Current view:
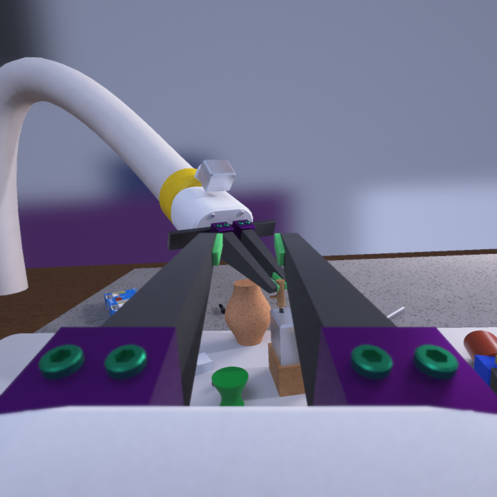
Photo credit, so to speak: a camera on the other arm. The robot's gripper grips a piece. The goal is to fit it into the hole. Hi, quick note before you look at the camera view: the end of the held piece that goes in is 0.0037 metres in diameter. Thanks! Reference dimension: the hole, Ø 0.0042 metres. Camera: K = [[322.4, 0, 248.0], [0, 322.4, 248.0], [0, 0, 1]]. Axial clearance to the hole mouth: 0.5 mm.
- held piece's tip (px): (281, 311)
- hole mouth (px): (281, 312)
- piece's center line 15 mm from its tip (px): (280, 294)
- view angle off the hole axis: 68.4 degrees
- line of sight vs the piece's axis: 68.4 degrees
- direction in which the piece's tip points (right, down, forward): [0.05, 0.98, 0.18]
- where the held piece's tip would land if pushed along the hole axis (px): (281, 312)
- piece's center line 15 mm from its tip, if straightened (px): (280, 294)
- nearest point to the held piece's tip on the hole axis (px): (281, 311)
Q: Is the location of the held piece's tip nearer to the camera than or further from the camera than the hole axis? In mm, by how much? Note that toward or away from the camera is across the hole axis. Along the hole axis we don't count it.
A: Unclear from this view: probably between 4.0 mm nearer and 6.0 mm further. I'd look again from closer, or from another side.
